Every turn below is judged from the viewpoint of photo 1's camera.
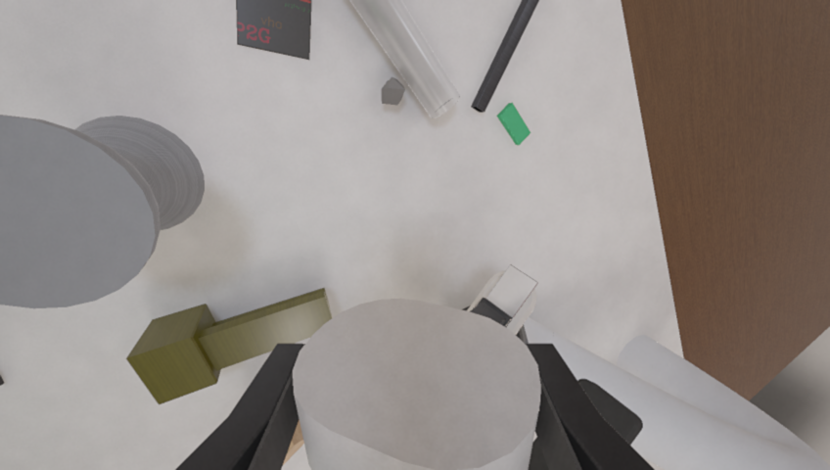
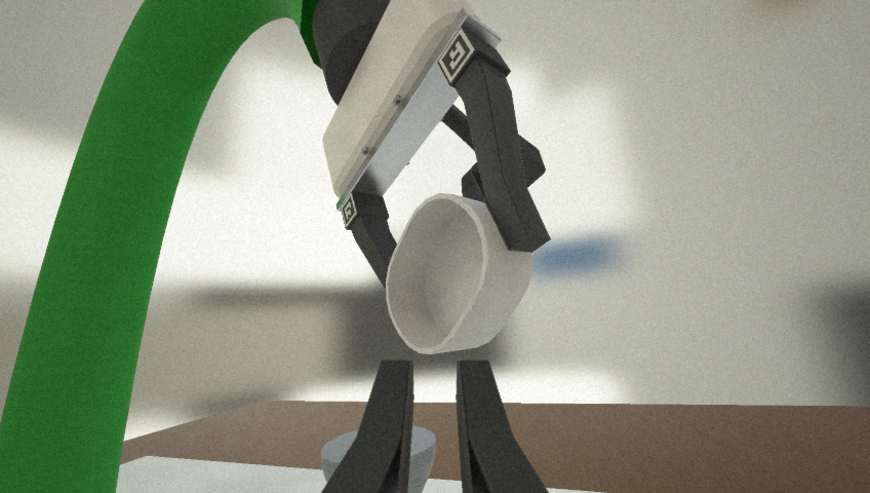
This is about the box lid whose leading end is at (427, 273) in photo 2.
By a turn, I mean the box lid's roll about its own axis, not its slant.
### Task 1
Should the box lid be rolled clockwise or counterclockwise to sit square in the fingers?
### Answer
counterclockwise
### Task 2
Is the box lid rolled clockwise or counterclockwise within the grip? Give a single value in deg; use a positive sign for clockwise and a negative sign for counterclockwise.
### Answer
23
